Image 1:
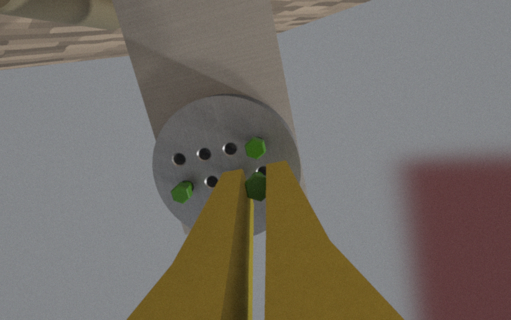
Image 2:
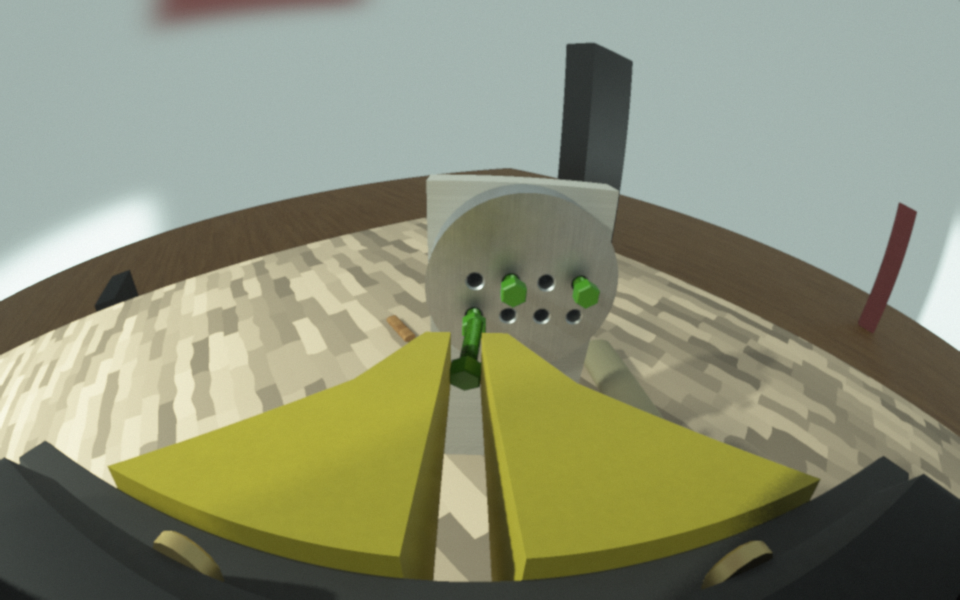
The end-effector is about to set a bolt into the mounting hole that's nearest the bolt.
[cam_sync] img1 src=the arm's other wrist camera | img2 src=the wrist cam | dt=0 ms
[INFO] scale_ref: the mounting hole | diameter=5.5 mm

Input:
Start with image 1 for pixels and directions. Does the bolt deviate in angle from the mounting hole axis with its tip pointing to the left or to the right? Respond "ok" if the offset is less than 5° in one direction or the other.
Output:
ok
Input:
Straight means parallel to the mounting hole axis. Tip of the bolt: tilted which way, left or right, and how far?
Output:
2.9° to the left
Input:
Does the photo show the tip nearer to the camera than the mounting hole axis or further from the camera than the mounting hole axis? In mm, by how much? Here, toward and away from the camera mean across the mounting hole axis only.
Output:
4 mm nearer
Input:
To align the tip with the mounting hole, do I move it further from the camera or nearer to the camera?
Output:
Further
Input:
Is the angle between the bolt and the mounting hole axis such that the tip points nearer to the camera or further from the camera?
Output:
Further
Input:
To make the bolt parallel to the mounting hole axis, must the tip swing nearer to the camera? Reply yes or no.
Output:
Yes
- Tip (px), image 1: [257, 177]
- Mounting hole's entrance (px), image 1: [263, 172]
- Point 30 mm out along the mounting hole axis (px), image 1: [257, 198]
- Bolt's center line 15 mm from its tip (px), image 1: [257, 184]
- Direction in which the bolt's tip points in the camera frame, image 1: [0.00, -0.09, 1.00]
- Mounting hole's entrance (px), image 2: [474, 281]
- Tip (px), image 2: [475, 322]
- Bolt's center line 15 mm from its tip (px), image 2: [468, 360]
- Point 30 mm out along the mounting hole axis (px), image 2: [476, 332]
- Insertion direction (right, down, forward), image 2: [-0.01, -0.48, 0.88]
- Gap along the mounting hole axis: 19 mm
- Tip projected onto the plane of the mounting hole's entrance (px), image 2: [474, 292]
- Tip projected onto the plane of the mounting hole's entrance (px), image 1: [261, 163]
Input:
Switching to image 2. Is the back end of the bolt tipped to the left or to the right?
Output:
left
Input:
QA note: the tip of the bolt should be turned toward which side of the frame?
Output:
Left
